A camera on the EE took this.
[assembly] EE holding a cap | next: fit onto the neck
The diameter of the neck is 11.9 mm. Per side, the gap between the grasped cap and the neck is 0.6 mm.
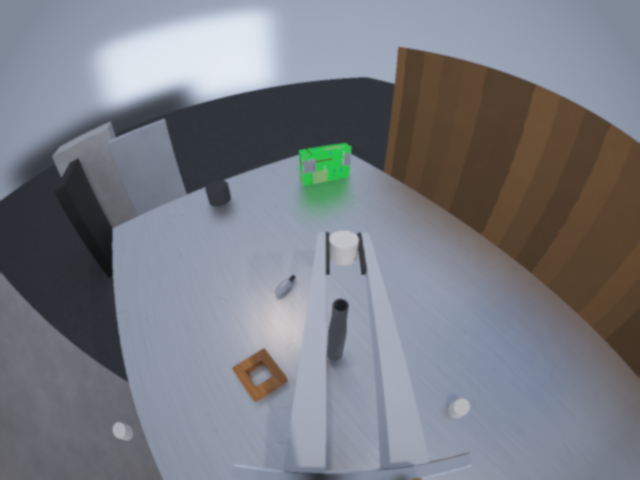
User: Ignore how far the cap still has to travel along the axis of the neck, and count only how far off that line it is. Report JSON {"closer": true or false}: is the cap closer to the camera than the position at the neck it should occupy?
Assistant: {"closer": false}
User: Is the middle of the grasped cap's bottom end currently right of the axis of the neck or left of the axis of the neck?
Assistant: left
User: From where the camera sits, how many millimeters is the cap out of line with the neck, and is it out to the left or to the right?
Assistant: 1 mm, to the left
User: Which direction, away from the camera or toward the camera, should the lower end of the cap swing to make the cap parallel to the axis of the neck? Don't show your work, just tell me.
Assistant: away
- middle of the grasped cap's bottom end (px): (343, 256)
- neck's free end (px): (340, 305)
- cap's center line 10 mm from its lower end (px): (343, 243)
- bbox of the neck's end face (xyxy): [332, 298, 349, 312]
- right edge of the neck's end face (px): (348, 306)
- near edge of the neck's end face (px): (339, 312)
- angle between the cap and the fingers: 96 deg
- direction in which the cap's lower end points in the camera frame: [0.02, 0.80, 0.60]
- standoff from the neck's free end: 41 mm
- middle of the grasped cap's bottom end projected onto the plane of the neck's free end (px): (339, 295)
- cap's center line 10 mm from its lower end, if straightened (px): (344, 244)
